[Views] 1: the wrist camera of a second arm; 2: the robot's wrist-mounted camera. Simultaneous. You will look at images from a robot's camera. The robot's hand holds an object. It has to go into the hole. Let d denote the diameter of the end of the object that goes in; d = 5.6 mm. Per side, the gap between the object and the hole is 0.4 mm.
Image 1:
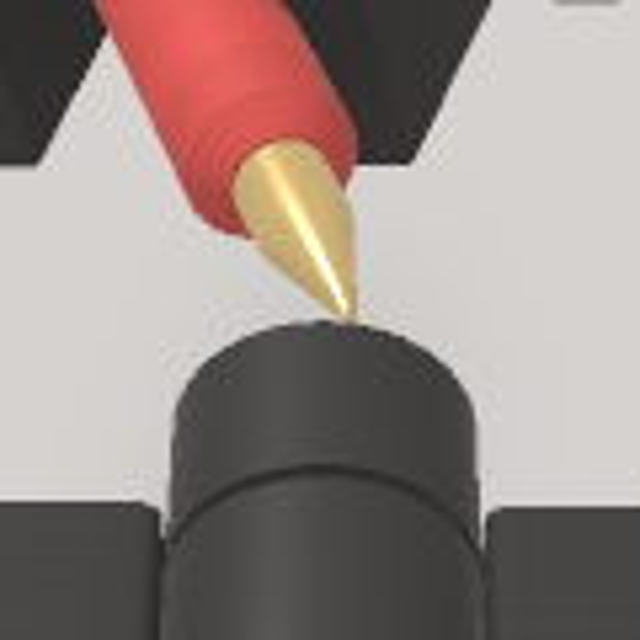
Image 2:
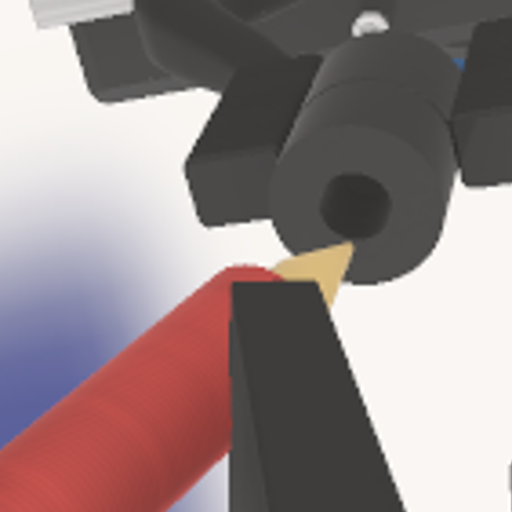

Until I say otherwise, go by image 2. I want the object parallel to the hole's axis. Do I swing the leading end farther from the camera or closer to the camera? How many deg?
Farther, 5°

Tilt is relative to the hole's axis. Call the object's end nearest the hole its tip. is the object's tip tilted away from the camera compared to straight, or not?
no

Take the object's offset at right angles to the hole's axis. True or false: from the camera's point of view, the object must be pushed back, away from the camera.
True

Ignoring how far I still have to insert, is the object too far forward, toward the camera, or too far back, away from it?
It's too far forward.

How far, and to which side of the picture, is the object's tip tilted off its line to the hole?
17° to the right

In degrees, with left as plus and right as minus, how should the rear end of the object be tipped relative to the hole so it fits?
-17°
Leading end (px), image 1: [349, 316]
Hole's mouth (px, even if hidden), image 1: [324, 434]
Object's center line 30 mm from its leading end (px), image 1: [201, 27]
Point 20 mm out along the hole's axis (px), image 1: [327, 183]
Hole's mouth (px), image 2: [355, 206]
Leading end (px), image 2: [349, 247]
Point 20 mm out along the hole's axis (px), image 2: [316, 318]
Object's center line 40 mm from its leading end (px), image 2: [75, 489]
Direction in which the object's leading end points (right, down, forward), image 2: [0.59, -0.35, 0.72]
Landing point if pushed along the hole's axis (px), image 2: [366, 195]
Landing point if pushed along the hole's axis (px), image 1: [349, 447]
